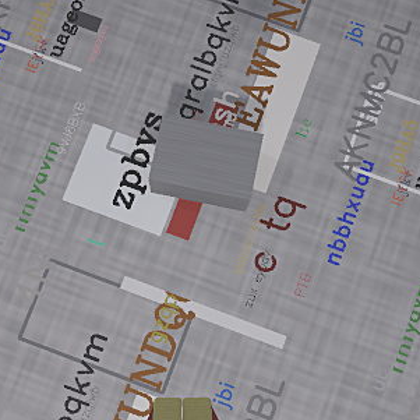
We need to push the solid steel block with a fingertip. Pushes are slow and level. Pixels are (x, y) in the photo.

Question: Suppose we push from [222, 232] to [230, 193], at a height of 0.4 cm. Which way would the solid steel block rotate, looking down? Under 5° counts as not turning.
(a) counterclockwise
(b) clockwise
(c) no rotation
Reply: a
